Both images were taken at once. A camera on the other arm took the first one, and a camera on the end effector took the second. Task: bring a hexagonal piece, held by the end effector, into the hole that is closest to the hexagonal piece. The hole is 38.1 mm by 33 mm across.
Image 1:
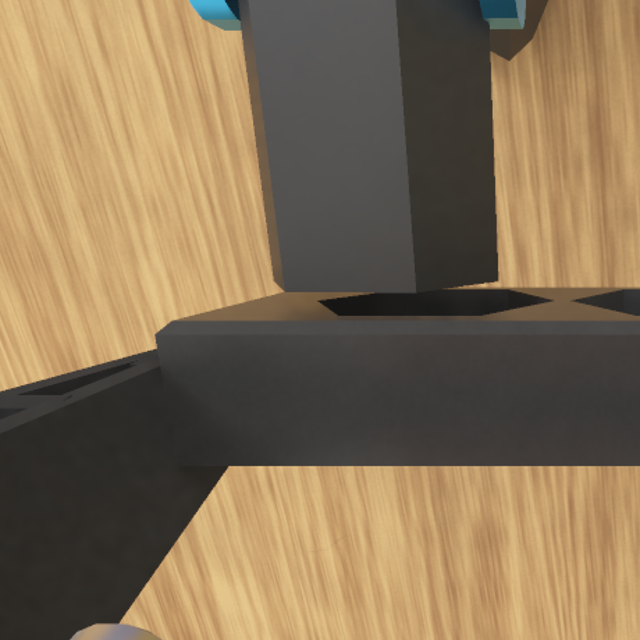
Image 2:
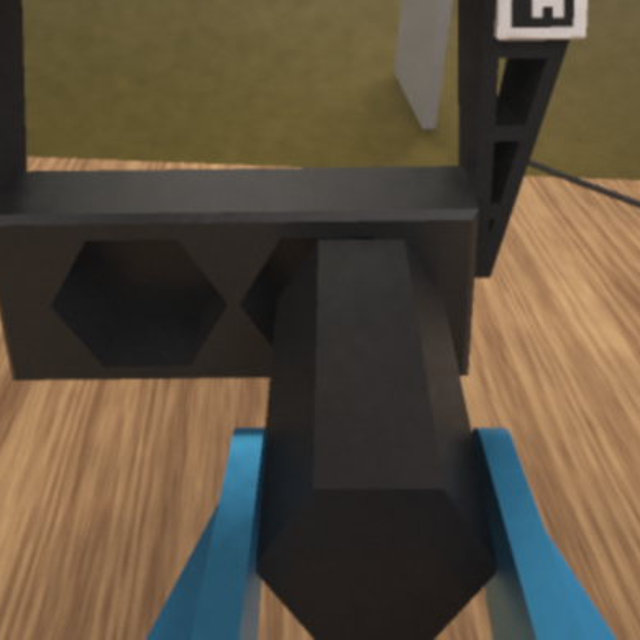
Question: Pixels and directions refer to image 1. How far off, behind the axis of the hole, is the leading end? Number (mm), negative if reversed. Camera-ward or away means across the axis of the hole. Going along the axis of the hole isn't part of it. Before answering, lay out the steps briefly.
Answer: Image 1: leading end at [385, 281], hole at [436, 300]
Image 2: leading end at [360, 300], hole at [328, 303]
Let g be the gap along the axis, d the offset away from image 1's camera, and s the offset to the right in image 1
s ≈ -7.4 mm
In image 1 it looks 3.1 mm out along the axis: 0.99 g + 0.12 d = 3.1
In image 2 it looks -0.5 mm out along the axis: 0.63 g + 0.75 d + 0.21 s = -0.5
Solving: g = 3.3 mm, d = -1.4 mm
So: -1.4
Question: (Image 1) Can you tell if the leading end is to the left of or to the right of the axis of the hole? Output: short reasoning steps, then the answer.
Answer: Leading end at [385, 281], hole at [436, 300]
Gap along the axis ≈ 3.4 mm
Pushed straight in, it lands at [387, 303]
Its miss has a component of 48.6 px to the left
Scale that way ≈ 6.57 px/mm
Offset = 48.6 / 6.57 = 7.4 mm
So: Left
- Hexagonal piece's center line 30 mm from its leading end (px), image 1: [368, 66]
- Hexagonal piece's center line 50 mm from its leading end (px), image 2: [373, 522]
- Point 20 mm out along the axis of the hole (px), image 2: [328, 372]
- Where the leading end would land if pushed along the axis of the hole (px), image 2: [359, 290]
